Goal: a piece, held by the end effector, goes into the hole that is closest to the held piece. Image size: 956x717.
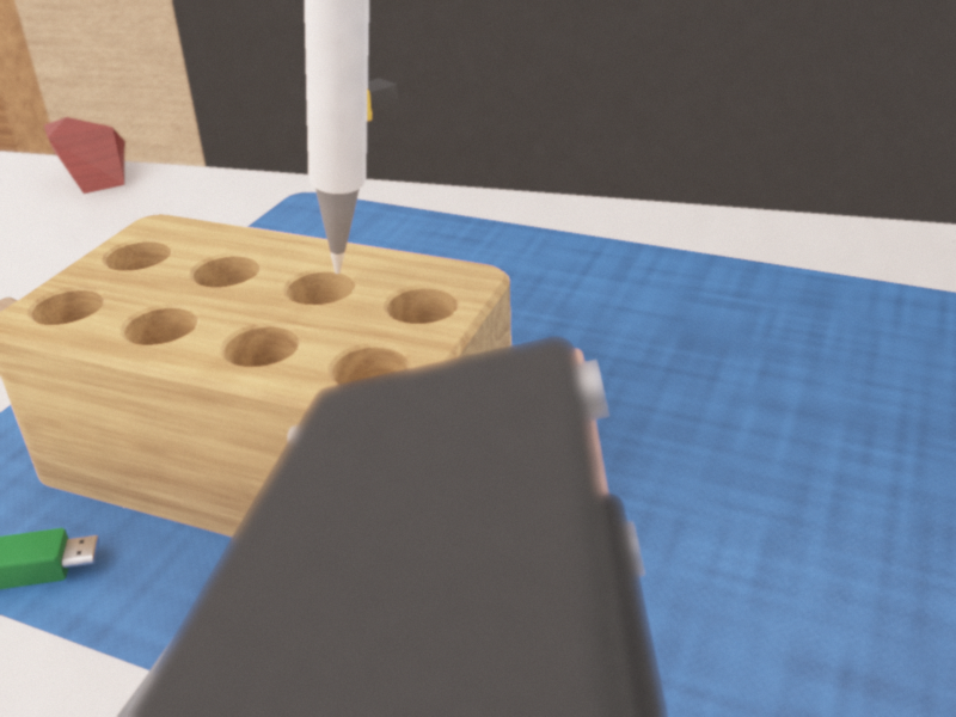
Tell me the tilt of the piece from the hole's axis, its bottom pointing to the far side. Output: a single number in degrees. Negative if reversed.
7
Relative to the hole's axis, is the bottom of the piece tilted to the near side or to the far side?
far side
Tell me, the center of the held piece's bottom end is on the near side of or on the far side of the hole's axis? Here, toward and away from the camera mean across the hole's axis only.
far side
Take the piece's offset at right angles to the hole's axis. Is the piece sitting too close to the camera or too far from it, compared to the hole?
Too far
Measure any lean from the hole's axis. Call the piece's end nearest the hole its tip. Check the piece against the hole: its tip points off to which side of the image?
Left
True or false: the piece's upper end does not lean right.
false
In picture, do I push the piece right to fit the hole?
No
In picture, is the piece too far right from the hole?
Yes
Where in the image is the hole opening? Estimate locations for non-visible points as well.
(320, 285)
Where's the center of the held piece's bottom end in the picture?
(337, 272)
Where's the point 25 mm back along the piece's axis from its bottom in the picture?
(337, 182)
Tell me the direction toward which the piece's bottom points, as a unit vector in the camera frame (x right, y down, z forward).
[-0.09, 0.76, 0.64]
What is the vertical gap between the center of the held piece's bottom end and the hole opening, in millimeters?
2.7 mm
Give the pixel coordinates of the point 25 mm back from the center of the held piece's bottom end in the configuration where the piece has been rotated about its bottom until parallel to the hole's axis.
(325, 177)
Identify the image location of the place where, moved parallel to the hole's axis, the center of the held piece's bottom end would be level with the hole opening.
(338, 281)
